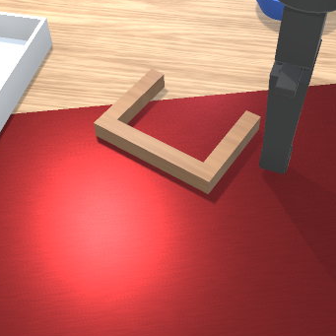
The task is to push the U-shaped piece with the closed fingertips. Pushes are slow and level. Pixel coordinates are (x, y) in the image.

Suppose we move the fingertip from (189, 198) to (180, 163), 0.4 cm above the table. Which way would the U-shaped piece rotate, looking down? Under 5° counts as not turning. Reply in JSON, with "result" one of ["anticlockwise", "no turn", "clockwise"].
{"result": "anticlockwise"}
